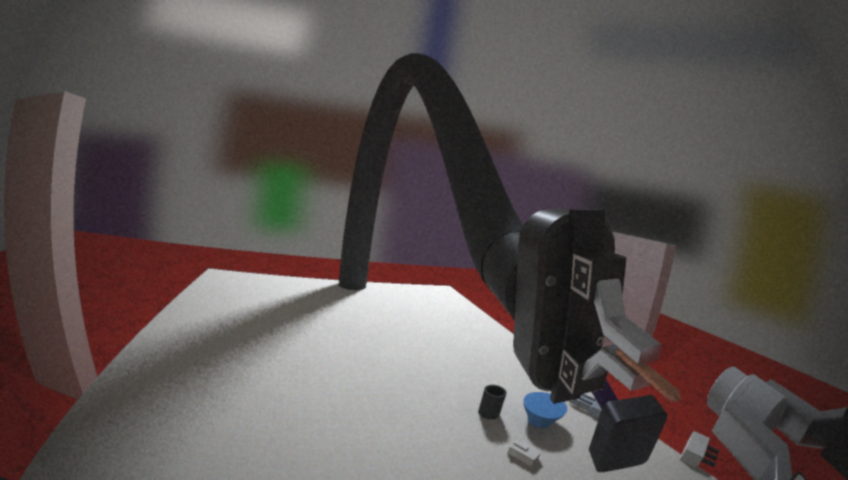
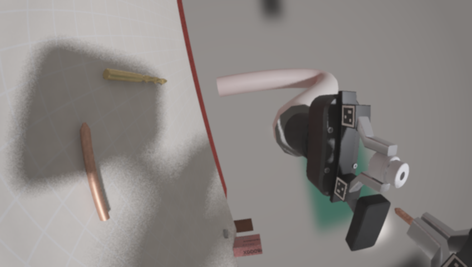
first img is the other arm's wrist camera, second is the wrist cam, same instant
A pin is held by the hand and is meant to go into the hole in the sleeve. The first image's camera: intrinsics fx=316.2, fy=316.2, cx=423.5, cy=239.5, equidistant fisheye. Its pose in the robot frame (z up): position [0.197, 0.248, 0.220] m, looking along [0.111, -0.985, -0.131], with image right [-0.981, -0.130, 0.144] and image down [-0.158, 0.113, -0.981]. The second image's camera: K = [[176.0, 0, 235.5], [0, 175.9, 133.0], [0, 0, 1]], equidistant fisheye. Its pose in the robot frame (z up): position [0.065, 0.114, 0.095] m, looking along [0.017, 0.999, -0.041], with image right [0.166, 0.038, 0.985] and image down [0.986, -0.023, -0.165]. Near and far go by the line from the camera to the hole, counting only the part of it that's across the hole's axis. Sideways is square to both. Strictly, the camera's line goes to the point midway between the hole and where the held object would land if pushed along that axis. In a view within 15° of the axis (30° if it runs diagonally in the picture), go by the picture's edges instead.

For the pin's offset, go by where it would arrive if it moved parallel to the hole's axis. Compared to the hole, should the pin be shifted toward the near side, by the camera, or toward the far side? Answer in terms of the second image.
Toward the near side, 9.7 mm.
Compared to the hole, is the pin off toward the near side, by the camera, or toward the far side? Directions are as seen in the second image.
Toward the far side, 9.7 mm.
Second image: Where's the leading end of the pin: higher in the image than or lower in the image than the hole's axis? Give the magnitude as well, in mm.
Lower, 18.4 mm
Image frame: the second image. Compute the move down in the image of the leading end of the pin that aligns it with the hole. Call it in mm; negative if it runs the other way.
-18.4
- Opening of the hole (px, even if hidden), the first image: (721, 386)
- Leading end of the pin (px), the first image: (679, 399)
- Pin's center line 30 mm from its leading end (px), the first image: (626, 355)
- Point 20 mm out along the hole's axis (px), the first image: (686, 359)
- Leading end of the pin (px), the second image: (395, 208)
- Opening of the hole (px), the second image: (402, 176)
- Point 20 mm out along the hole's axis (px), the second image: (428, 188)
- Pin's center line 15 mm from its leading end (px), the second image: (410, 221)
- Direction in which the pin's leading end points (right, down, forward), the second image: [-0.01, -0.19, 0.98]
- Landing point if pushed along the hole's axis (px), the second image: (393, 207)
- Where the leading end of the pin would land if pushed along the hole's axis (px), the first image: (682, 402)
